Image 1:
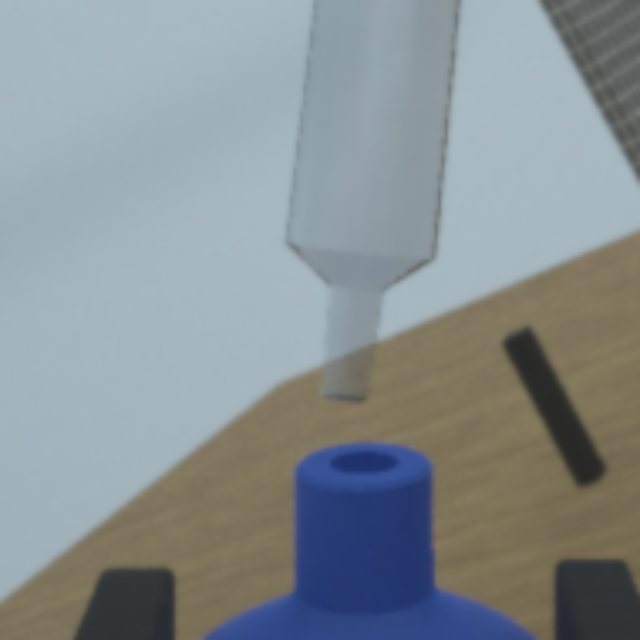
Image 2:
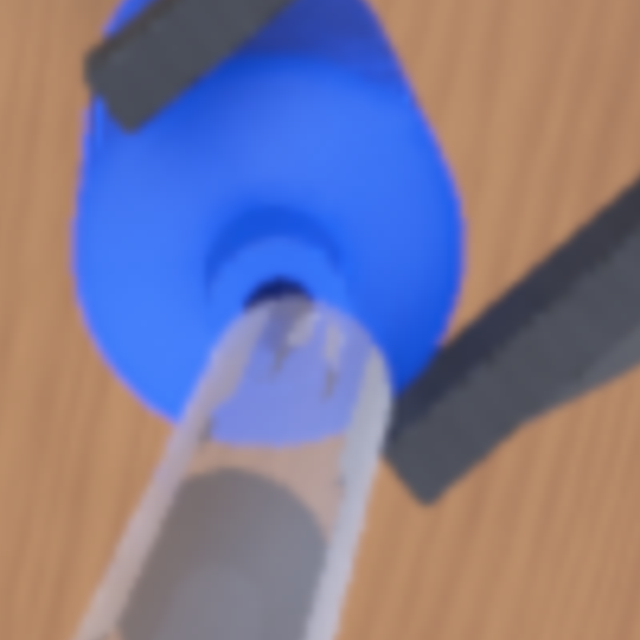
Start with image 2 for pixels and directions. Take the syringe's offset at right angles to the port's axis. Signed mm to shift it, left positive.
2.4 mm
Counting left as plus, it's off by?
-2.4 mm
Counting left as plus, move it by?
2.4 mm
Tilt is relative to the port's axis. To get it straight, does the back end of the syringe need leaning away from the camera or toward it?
Away from the camera
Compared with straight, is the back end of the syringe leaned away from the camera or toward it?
Toward the camera
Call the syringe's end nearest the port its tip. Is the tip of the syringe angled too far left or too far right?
Too far right
